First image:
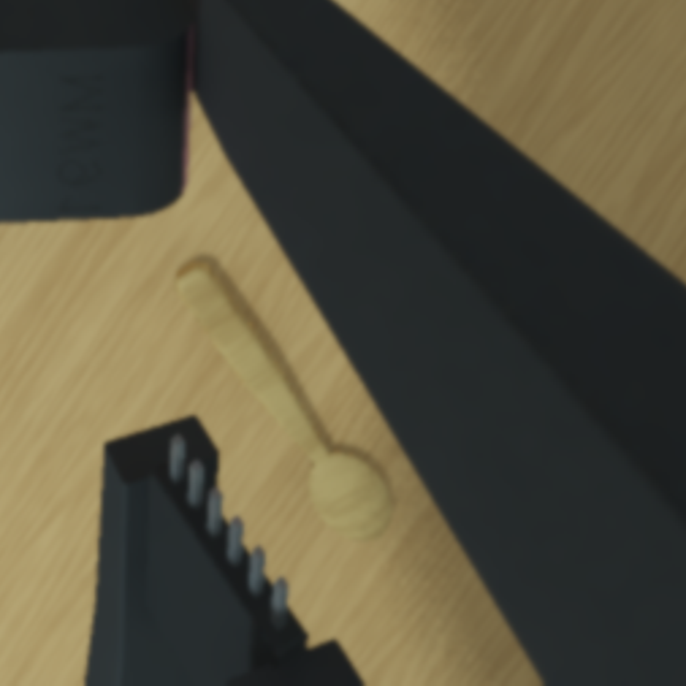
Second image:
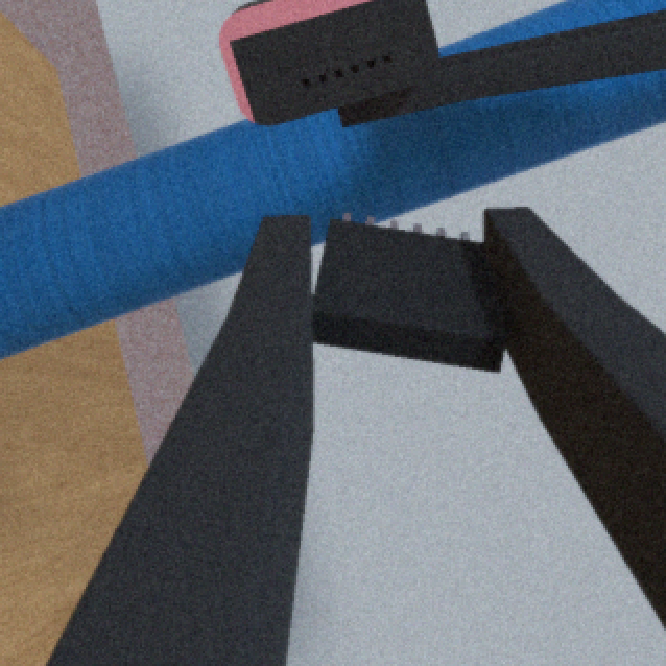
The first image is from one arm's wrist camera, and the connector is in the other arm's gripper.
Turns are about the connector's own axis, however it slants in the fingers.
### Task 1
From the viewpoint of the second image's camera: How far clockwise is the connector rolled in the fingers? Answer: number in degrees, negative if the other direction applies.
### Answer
9
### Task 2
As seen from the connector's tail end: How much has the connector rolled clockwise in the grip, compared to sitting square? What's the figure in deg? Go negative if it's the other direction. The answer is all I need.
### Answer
9
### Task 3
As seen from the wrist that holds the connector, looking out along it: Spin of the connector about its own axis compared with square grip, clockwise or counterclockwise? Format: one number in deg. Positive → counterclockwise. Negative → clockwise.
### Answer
-9
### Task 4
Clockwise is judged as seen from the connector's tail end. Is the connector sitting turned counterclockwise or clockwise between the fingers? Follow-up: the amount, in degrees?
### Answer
9° clockwise
